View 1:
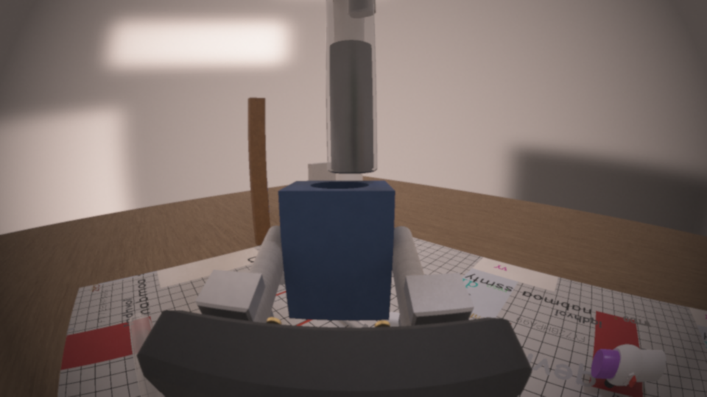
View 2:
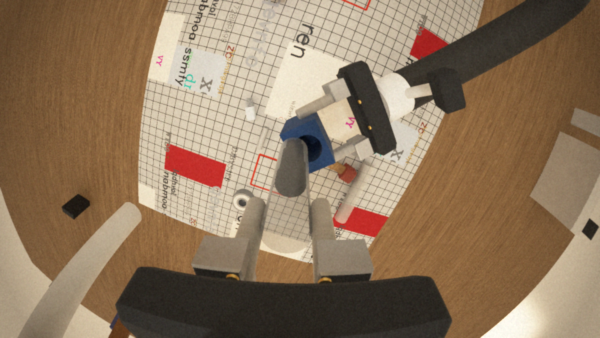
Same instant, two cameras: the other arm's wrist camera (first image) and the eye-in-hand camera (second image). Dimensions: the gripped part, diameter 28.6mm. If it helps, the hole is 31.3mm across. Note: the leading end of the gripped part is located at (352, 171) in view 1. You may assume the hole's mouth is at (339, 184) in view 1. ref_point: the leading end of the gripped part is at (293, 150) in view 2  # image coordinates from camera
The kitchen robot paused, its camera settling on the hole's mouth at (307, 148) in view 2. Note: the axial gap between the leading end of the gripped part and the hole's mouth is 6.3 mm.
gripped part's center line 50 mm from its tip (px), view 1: (351, 84)
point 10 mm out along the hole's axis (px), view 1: (339, 166)
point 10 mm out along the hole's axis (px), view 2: (307, 152)
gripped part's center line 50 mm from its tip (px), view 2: (291, 170)
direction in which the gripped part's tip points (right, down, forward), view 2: [0.01, -0.41, 0.91]
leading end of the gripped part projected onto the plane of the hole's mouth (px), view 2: (294, 148)
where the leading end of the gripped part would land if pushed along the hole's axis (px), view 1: (352, 182)
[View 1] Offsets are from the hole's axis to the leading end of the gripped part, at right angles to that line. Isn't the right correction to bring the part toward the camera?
Yes
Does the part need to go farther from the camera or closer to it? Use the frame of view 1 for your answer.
Closer to the camera, by 12 mm.
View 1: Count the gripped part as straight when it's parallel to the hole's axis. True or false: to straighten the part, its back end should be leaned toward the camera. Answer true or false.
false
